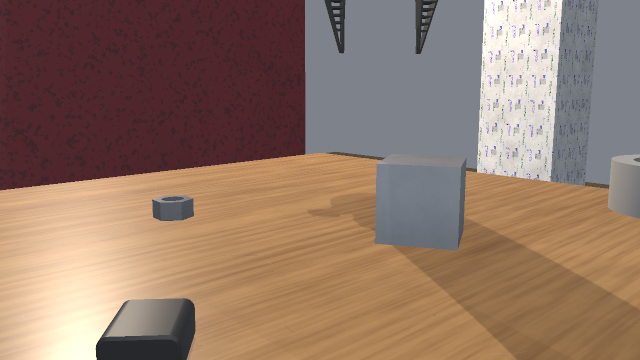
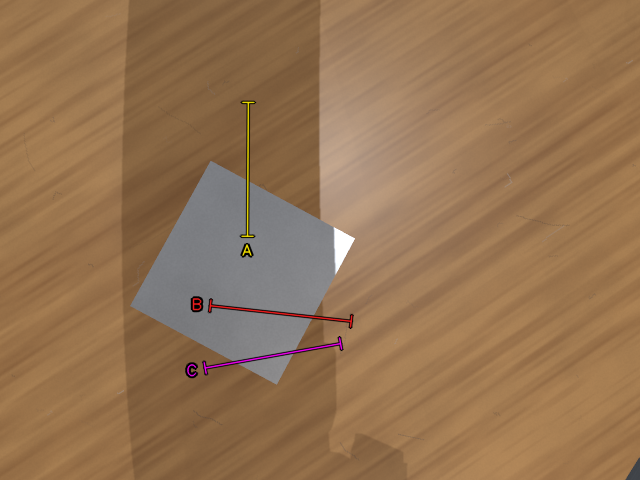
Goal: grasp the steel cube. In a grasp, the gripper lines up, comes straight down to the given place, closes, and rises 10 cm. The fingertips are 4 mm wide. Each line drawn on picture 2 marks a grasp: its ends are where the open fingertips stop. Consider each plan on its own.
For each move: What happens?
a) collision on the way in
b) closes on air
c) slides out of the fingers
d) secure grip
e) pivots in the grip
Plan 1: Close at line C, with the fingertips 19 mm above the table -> c
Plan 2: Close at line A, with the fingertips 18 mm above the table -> a
